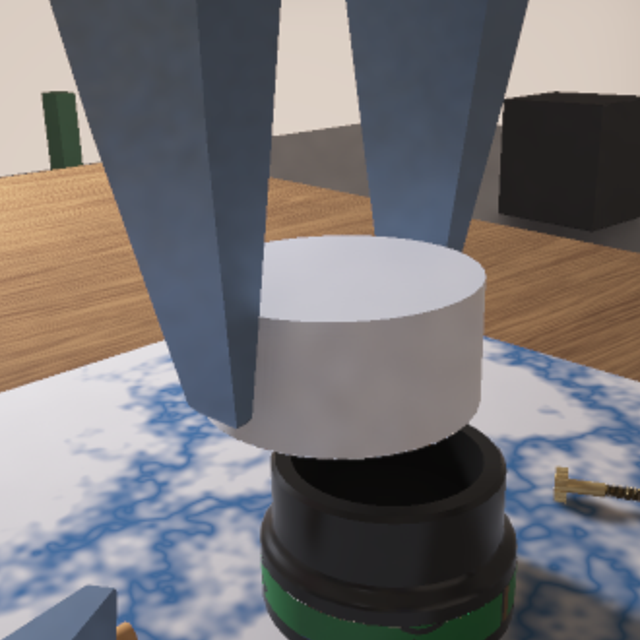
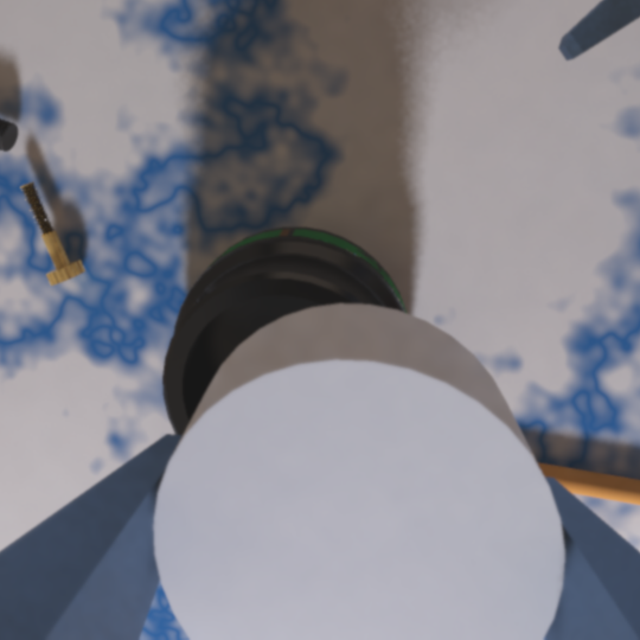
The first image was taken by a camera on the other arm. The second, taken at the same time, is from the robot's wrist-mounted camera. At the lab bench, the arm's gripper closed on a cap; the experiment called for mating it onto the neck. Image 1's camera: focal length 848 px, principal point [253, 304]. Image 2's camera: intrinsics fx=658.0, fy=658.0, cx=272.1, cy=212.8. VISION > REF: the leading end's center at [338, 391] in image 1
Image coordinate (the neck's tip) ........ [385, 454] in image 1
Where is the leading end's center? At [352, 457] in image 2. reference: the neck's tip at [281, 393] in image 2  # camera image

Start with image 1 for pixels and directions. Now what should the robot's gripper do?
Move the cap 10.2 mm right and 11.4 mm away from the camera. Then slide it straight on.
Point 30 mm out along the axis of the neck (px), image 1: [386, 330]
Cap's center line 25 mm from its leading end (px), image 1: [336, 276]
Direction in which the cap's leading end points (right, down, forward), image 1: [0.05, 0.94, 0.32]
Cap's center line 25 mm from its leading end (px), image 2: [351, 549]
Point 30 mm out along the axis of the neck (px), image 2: [261, 470]
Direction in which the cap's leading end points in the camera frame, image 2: [0.13, -0.16, 0.98]
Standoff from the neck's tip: 20.9 mm
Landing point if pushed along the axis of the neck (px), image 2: [353, 405]
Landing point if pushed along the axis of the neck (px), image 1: [339, 479]

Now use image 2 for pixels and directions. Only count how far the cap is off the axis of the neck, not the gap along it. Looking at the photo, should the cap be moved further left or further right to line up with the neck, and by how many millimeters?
Further left, 15.3 mm

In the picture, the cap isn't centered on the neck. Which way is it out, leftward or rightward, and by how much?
Rightward, 15.3 mm
